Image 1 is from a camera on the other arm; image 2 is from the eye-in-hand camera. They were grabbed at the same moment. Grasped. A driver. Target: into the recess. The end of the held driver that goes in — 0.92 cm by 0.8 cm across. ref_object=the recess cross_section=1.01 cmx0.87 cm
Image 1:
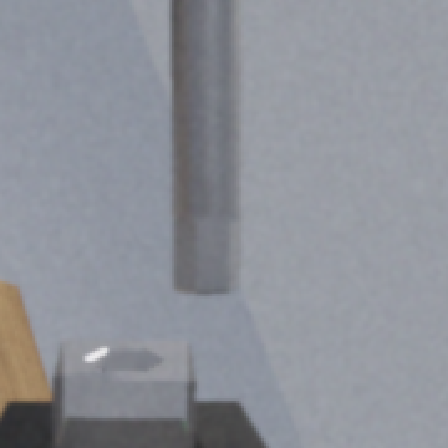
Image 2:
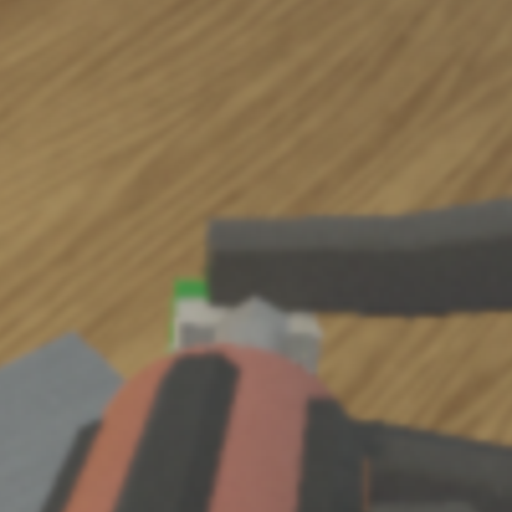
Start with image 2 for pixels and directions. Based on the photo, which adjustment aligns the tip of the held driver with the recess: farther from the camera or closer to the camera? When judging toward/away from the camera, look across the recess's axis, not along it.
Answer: Farther
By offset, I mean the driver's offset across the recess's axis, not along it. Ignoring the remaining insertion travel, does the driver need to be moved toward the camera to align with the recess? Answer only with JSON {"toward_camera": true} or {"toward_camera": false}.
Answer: {"toward_camera": false}
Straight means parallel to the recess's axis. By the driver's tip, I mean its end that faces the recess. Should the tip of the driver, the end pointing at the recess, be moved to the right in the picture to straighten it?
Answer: No
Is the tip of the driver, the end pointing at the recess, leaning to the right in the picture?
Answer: Yes
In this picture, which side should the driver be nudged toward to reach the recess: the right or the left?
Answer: It should be nudged toward the left.
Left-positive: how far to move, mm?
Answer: 3.4 mm
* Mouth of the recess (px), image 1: (124, 359)
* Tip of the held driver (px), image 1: (206, 291)
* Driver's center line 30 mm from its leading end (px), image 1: (206, 60)
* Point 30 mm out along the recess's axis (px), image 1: (126, 137)
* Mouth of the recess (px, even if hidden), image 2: (242, 402)
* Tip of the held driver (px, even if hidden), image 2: (255, 335)
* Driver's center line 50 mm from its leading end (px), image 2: (224, 487)
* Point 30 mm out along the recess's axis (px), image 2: (261, 485)
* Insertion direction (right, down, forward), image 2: [0.00, -0.25, 0.97]
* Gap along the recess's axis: 9.7 mm
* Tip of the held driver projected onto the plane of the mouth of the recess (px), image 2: (249, 314)
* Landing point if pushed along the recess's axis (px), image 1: (204, 359)
